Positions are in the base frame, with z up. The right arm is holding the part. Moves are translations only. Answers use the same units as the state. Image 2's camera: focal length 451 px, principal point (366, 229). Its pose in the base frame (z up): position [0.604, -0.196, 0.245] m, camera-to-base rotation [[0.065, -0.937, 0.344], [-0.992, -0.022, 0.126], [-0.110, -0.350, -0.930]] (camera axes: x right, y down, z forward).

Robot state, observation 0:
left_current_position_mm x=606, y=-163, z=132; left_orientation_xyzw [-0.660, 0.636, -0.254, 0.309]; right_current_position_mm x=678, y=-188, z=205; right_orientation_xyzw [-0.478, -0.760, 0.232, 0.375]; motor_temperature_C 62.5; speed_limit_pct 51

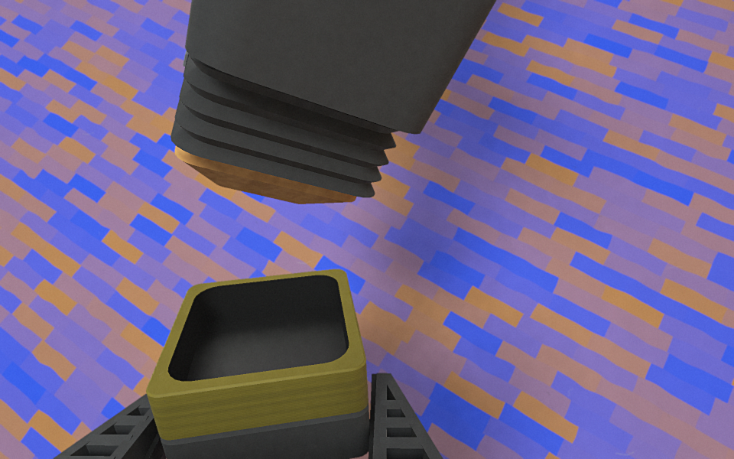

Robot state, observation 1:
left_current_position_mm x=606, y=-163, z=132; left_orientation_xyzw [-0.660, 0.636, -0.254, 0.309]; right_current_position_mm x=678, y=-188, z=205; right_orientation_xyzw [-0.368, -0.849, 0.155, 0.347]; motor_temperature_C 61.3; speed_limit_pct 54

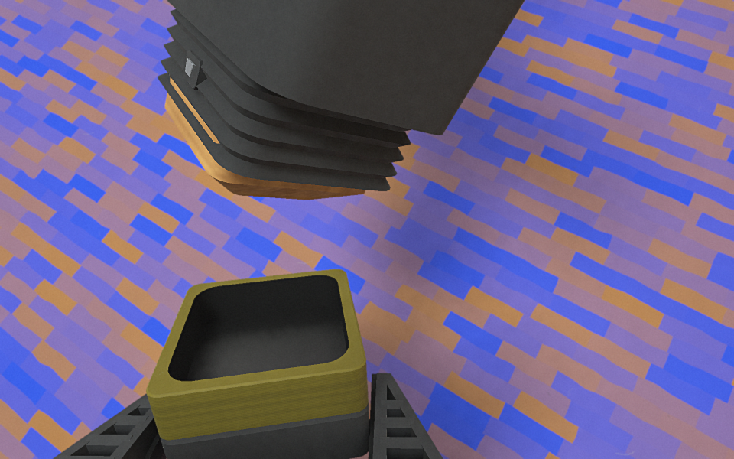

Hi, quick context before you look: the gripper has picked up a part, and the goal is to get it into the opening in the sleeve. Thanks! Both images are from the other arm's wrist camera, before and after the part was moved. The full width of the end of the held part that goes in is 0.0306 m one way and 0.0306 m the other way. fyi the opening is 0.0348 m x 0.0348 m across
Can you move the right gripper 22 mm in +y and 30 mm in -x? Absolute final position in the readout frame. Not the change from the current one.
x=648, y=-166, z=205
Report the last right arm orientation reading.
[-0.368, -0.849, 0.155, 0.347]
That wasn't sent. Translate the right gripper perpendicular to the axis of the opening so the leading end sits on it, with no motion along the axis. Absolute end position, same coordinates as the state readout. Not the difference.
x=677, y=-185, z=206
